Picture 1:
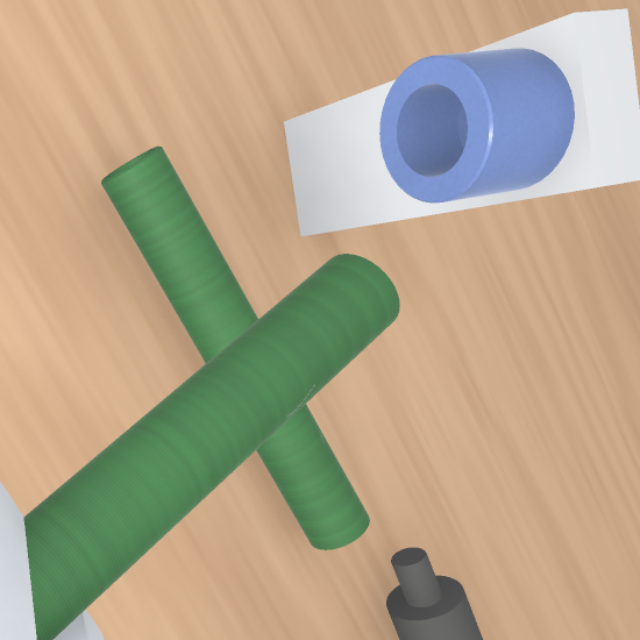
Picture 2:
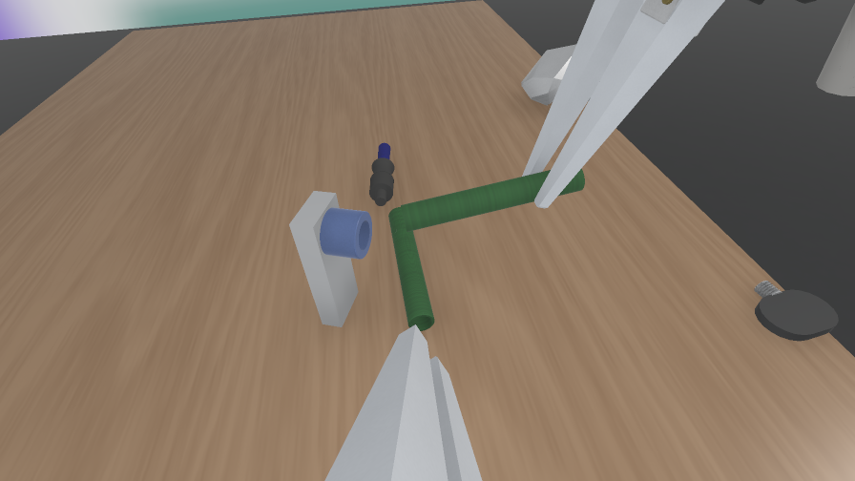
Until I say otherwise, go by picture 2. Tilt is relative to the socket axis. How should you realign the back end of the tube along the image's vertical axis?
Tilt it down
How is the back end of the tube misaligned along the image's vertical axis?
Tilted up
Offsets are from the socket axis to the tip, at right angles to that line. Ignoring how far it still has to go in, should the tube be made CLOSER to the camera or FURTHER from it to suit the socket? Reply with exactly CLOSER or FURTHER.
CLOSER
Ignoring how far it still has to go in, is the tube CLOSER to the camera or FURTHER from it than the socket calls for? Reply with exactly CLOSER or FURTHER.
FURTHER
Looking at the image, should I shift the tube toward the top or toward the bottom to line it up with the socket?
Shift it toward the bottom of the image.
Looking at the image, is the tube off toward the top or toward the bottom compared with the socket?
It's off toward the top of the image.
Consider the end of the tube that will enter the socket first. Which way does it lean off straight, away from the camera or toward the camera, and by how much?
Toward the camera, 13°
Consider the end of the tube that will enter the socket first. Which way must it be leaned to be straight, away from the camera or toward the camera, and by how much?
Away from the camera, 13°
